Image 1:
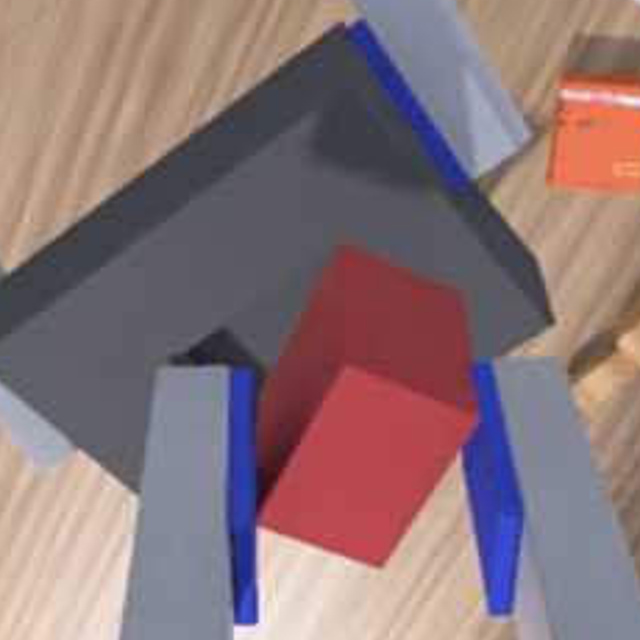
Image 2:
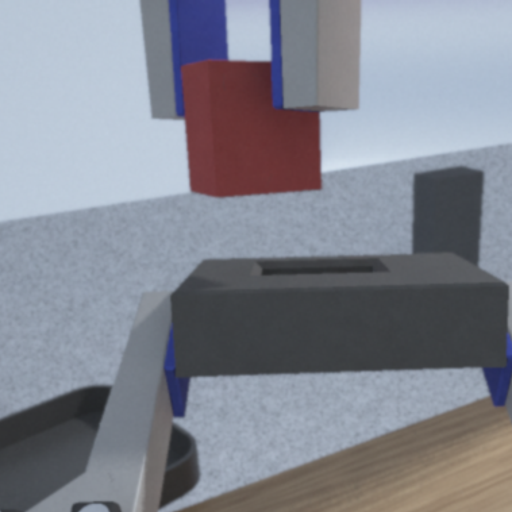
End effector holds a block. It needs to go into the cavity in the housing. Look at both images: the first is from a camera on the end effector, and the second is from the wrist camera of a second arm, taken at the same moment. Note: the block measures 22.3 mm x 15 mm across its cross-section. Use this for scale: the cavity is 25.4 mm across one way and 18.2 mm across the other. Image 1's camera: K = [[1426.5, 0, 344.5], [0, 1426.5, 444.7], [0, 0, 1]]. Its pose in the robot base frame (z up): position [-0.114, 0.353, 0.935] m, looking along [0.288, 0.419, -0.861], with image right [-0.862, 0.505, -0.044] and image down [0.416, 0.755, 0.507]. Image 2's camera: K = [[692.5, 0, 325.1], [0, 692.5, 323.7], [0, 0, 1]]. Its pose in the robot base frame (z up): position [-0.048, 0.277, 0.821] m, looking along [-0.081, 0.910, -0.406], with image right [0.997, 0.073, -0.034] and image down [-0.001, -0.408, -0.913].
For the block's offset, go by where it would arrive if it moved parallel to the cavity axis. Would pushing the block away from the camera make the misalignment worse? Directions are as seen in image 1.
No

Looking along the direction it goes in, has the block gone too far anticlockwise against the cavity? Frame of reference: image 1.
Yes

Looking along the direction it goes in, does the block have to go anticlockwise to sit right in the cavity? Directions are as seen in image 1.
No

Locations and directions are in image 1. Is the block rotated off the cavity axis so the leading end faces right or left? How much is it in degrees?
right, 2°

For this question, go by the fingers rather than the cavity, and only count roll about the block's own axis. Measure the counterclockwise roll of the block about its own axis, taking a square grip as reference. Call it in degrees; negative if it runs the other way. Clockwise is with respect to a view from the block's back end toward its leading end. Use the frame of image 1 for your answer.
-26

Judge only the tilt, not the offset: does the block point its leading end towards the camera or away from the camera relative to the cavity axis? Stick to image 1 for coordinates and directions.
away

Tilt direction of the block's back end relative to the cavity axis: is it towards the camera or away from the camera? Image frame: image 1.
towards
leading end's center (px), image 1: (358, 344)
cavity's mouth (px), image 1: (304, 352)
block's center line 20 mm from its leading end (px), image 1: (363, 449)
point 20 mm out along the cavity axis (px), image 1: (309, 453)
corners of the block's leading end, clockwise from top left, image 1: (340, 240), (462, 291), (374, 437), (258, 393)
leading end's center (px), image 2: (255, 190)
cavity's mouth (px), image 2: (318, 266)
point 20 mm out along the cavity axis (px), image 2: (316, 171)
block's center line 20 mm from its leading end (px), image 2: (250, 85)
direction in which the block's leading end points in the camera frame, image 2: [0.02, 0.96, 0.29]
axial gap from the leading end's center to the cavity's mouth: 16.6 mm
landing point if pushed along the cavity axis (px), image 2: (258, 272)
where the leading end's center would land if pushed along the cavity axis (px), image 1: (350, 265)
